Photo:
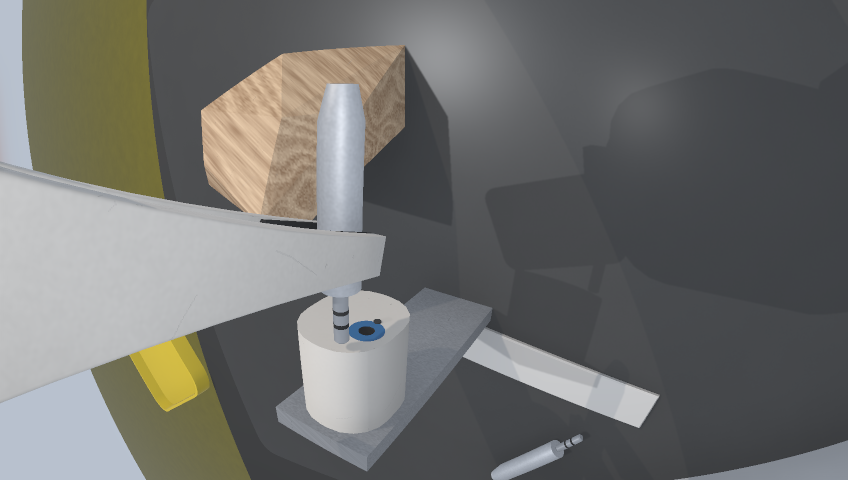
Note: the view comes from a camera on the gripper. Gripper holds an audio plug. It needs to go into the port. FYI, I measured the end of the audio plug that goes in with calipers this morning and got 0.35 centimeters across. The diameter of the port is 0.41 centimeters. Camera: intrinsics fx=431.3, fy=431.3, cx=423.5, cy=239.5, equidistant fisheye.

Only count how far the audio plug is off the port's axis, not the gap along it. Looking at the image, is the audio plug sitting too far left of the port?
Yes
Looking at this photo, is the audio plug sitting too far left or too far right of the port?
It's sitting too far left.
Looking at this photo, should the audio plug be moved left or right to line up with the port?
It should be moved right.
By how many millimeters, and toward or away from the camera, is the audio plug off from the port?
7 mm toward the camera.
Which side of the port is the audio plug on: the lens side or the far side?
the lens side
